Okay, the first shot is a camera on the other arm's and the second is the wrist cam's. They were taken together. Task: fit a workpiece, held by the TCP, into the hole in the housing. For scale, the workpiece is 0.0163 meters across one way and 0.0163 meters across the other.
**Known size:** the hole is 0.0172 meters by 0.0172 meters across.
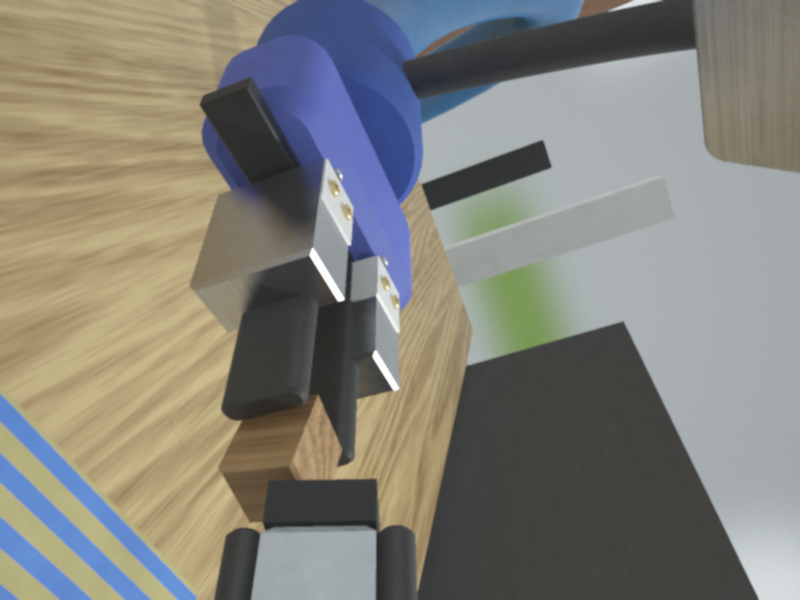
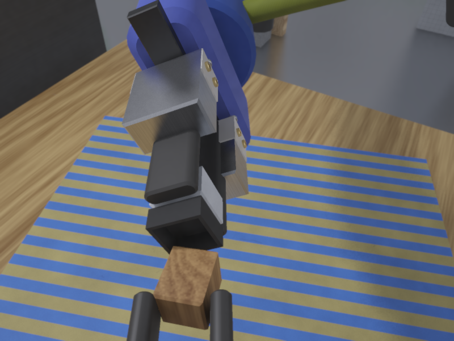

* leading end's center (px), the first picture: (268, 495)
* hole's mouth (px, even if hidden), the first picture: (327, 506)
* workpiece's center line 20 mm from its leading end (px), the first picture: (297, 426)
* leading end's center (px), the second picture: (198, 261)
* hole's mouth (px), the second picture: (185, 238)
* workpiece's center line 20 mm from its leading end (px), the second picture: (181, 312)
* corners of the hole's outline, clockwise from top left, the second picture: (151, 230), (198, 218), (218, 245), (174, 255)
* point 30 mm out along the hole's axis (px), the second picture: (179, 325)
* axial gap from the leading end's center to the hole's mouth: 3 mm
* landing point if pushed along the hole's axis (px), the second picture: (199, 255)
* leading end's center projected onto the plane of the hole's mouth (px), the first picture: (267, 507)

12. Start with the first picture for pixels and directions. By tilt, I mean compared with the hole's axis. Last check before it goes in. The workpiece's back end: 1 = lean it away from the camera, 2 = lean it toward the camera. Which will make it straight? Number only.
2

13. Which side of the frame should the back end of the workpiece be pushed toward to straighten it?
Left

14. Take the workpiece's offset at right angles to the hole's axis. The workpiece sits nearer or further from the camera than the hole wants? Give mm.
Further, 2 mm.

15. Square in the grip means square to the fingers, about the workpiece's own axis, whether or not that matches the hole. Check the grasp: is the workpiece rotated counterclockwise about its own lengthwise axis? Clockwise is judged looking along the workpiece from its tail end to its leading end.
yes

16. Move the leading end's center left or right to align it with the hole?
right

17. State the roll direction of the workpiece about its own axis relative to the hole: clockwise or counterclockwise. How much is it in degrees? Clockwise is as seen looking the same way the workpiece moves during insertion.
clockwise, 16.4°

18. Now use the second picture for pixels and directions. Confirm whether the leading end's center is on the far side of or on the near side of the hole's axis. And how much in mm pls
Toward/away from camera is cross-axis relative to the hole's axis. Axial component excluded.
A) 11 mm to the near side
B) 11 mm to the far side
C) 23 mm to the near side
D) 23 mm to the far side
B
